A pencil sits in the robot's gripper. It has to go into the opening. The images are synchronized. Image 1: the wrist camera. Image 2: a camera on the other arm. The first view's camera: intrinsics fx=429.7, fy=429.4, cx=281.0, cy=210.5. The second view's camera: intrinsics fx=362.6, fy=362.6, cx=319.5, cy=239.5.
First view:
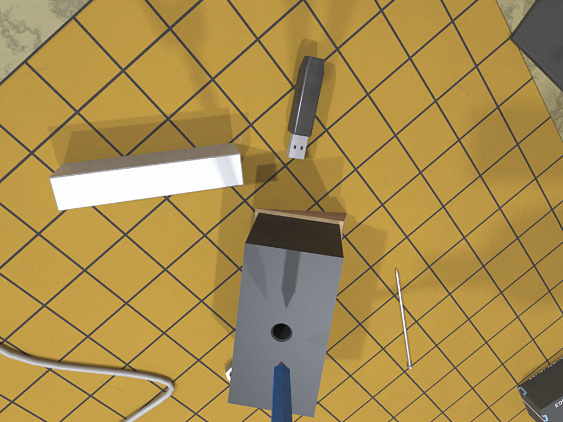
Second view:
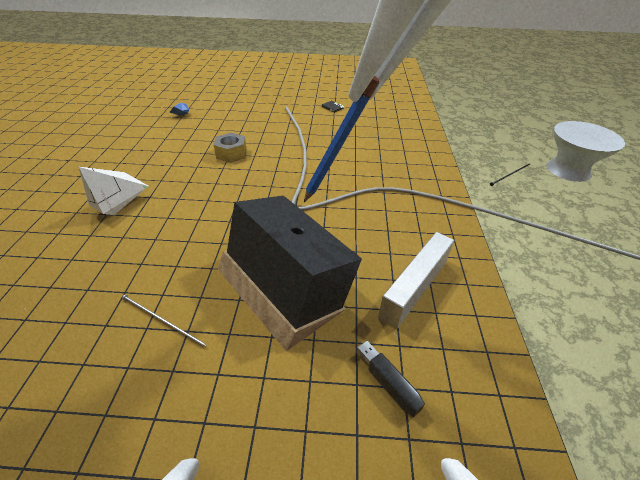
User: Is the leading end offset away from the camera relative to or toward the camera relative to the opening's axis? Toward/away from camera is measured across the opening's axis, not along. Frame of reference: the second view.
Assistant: Toward
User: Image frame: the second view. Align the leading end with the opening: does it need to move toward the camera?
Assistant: No
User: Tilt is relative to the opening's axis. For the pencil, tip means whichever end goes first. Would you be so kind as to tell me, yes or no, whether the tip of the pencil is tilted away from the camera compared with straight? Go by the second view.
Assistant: Yes
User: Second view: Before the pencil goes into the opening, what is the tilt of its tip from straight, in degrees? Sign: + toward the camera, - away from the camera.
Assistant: -15°
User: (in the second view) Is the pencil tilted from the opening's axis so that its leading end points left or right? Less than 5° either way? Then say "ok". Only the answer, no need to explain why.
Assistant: Left
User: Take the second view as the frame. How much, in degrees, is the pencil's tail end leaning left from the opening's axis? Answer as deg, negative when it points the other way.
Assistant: -11
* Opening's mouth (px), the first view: [281, 332]
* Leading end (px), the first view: [281, 362]
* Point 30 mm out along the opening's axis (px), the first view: [275, 375]
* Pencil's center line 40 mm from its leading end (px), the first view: [281, 405]
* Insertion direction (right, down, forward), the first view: [0.09, -0.30, 0.95]
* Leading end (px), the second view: [304, 202]
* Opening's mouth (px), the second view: [297, 230]
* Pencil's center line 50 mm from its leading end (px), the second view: [338, 140]
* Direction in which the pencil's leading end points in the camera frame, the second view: [-0.41, 0.60, 0.68]
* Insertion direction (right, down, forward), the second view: [-0.26, 0.82, 0.51]
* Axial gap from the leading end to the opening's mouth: 22.6 mm
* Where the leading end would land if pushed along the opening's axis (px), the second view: [296, 231]
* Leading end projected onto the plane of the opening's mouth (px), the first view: [285, 331]
